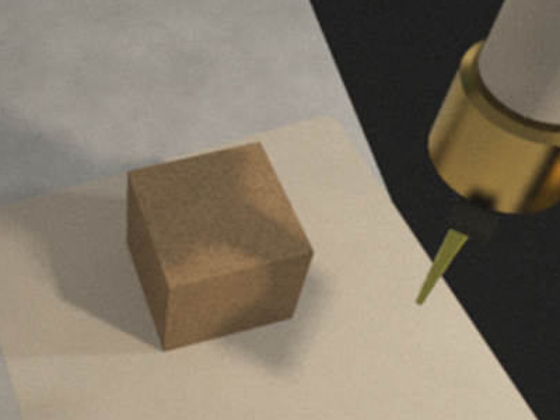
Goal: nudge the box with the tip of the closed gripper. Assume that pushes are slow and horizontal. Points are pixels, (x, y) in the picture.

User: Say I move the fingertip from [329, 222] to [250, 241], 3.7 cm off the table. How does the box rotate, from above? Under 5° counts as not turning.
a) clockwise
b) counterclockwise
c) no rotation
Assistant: c
